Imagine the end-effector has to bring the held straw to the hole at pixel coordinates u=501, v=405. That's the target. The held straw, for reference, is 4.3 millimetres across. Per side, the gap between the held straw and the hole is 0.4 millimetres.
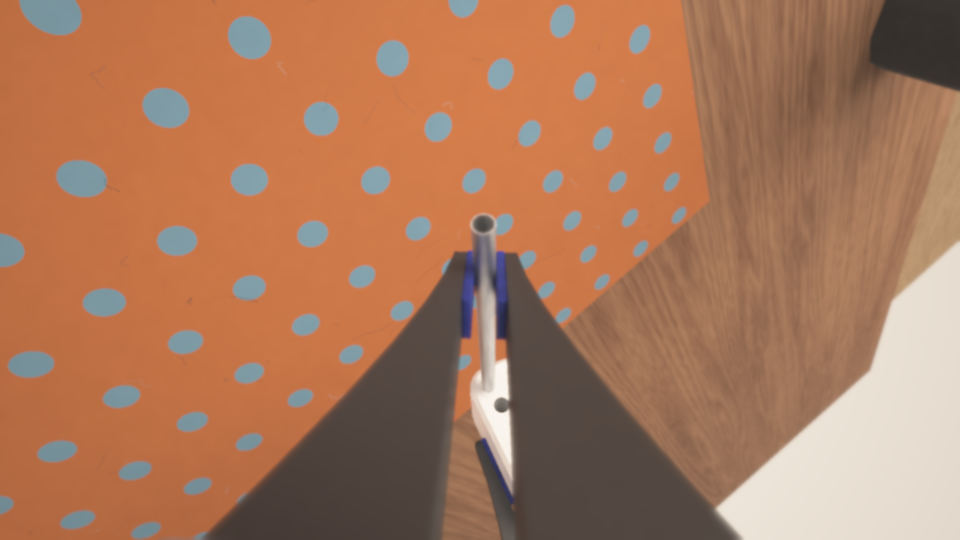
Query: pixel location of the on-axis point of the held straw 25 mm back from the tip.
(487, 358)
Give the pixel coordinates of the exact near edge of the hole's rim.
(501, 413)
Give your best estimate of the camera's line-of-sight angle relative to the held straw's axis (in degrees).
17
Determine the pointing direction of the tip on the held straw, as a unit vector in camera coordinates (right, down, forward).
[0.04, 0.51, 0.86]
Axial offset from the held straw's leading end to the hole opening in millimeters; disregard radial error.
1.0 mm
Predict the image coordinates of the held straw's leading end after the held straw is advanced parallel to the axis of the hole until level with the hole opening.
(488, 387)
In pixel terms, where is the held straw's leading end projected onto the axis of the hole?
(501, 404)
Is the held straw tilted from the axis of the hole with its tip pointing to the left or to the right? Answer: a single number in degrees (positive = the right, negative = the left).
1
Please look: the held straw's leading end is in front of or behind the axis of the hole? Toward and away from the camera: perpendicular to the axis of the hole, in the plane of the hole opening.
behind
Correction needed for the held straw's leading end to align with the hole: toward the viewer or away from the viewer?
toward
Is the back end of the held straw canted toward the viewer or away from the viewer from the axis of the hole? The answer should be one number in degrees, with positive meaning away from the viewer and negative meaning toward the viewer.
0
